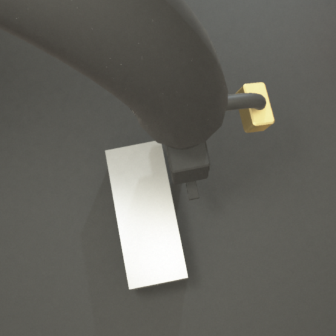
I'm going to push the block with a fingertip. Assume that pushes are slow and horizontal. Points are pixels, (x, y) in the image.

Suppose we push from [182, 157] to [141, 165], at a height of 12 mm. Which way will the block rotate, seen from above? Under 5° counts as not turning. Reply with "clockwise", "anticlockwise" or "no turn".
anticlockwise
